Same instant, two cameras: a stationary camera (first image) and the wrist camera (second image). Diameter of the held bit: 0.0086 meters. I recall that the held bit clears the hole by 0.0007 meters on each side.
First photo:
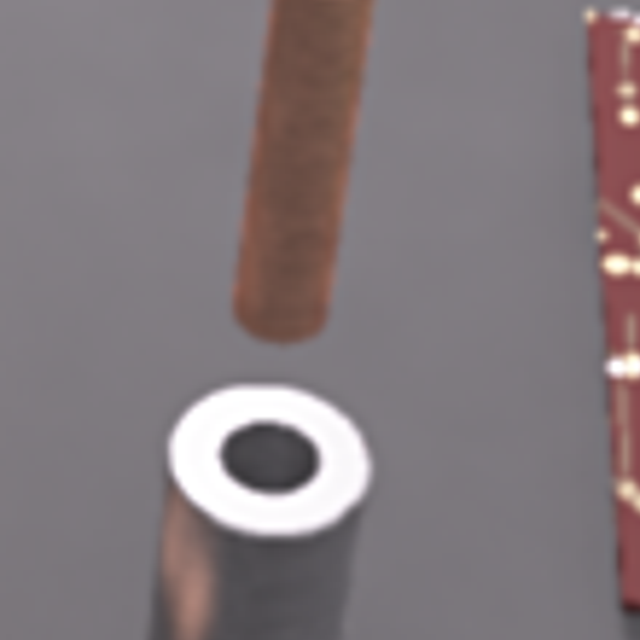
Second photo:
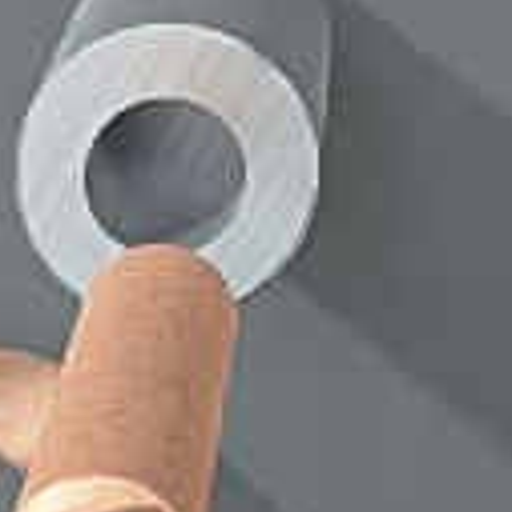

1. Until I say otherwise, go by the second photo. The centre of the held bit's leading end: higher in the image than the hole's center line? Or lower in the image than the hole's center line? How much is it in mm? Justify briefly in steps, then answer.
Leading end at [159, 315], hole at [164, 178]
Gap along the axis ≈ 20.6 mm
Pushed straight in, it lands at [182, 224]
Its miss has a component of 45.3 px toward the bottom of the picture
Scale that way ≈ 16.12 px/mm
Offset = 45.3 / 16.12 = 2.8 mm
Final answer: lower, 2.8 mm

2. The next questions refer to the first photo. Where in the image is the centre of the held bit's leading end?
[279, 317]

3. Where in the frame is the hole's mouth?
[269, 457]

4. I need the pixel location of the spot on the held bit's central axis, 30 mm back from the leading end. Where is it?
[314, 60]

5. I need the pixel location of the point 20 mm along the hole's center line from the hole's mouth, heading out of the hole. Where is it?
[291, 300]

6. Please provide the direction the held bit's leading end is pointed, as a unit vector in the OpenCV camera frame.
[-0.12, 0.79, 0.60]

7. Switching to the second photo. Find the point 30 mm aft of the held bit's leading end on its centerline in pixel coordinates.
[118, 488]

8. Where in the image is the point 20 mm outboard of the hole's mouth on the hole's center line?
[141, 262]

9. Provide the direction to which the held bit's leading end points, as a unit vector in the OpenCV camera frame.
[0.19, -0.43, 0.88]

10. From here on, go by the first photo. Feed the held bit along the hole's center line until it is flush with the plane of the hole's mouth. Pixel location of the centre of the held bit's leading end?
[256, 479]

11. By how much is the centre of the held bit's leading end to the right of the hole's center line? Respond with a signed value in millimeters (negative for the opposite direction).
-0.9

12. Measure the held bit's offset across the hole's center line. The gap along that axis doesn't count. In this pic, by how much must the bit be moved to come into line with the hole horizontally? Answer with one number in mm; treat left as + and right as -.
-0.9 mm
